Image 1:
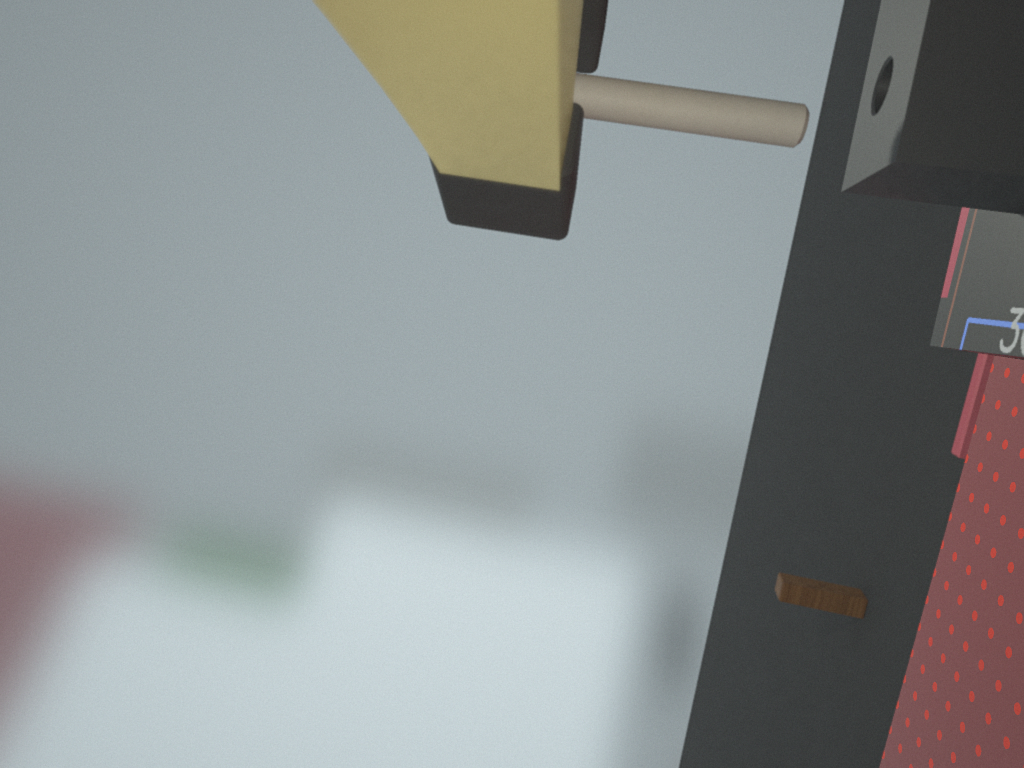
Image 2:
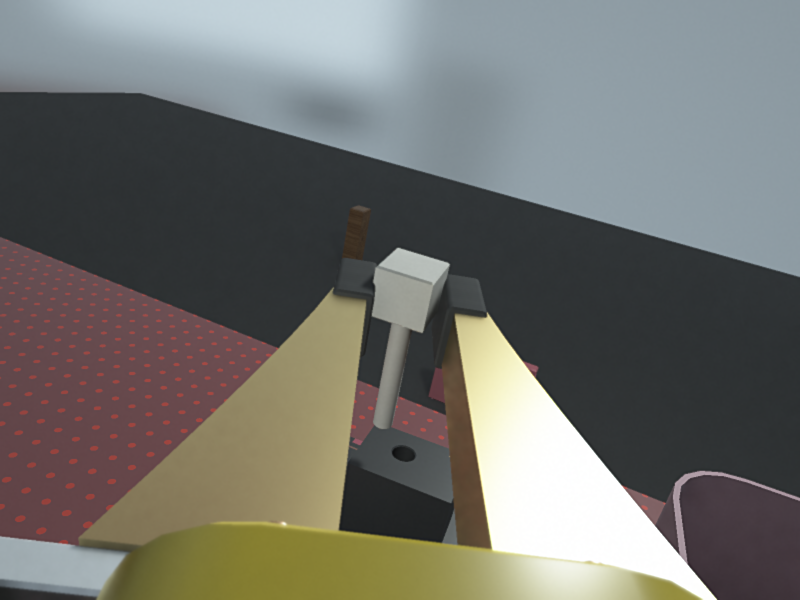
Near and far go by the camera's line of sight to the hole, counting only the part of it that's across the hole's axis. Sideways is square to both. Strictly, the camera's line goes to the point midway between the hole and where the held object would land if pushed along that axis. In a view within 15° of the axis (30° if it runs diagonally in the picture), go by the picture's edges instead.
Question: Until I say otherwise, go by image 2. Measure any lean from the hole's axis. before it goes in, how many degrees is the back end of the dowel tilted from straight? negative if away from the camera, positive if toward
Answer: +4°
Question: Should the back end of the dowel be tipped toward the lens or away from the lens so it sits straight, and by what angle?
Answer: Away from the lens, 4°
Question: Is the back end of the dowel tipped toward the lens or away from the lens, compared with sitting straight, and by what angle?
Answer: Toward the lens, 4°
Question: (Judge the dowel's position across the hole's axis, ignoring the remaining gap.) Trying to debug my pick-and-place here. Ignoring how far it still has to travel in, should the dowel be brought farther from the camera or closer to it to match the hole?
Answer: Farther
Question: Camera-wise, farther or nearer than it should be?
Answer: Nearer
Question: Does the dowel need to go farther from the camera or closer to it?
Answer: Farther from the camera, by 2 mm.
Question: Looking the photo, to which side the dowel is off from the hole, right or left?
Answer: Left
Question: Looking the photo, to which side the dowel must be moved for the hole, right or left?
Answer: Right
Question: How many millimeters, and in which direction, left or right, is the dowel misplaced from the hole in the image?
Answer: 8 mm, left
